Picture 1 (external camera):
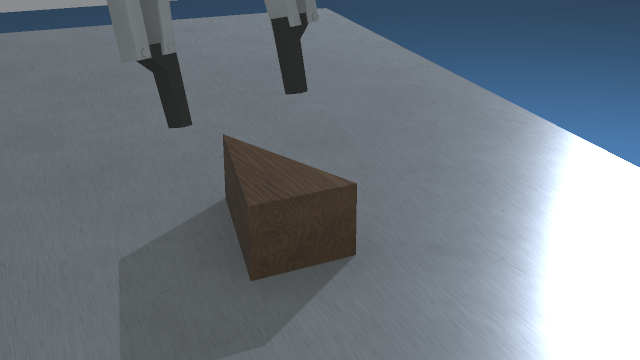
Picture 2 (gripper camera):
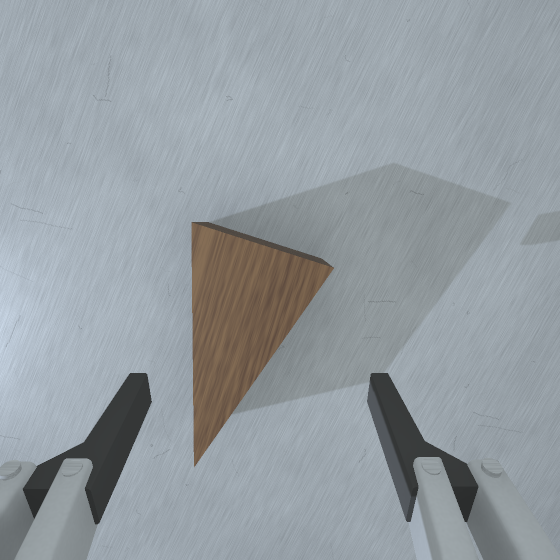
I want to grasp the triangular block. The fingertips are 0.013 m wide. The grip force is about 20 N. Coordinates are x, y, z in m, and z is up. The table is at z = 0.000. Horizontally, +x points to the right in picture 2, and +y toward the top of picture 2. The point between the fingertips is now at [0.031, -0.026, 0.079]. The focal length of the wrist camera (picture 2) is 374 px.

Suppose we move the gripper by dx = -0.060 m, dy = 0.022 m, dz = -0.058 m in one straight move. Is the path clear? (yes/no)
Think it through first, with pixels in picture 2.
Path of the gripper's tip: [259, 388] to [141, 295]
Height above the table: 0.079 m to 0.021 m
After 0.052 m, a finger hits the triangular block at [268, 338].
Answer: no

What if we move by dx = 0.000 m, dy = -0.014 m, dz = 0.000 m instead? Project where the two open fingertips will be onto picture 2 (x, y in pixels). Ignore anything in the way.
[151, 426] and [367, 425]

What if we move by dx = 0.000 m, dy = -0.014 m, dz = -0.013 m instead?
[162, 408] and [359, 407]
